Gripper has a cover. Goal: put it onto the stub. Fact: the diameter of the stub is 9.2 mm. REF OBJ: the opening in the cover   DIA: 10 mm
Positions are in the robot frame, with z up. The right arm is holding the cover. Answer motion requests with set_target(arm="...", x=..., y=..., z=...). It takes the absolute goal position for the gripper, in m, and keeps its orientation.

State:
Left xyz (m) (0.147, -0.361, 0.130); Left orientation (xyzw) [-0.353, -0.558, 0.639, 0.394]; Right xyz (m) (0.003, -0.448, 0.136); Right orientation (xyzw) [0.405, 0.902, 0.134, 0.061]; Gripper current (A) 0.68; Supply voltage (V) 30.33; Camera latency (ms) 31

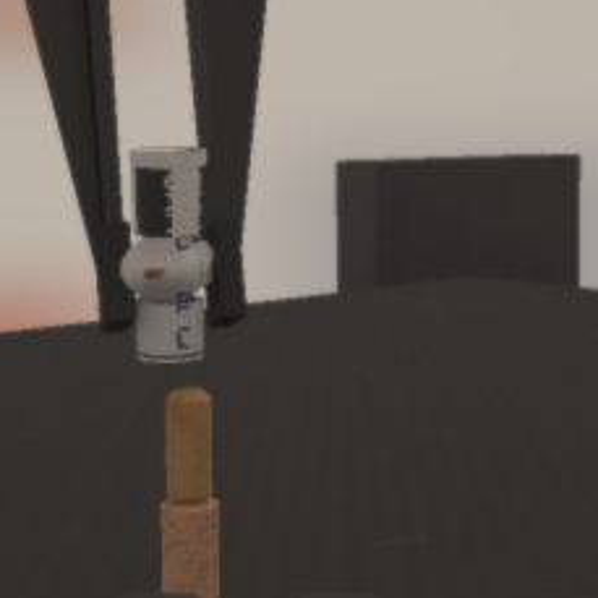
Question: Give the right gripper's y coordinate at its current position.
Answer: -0.448
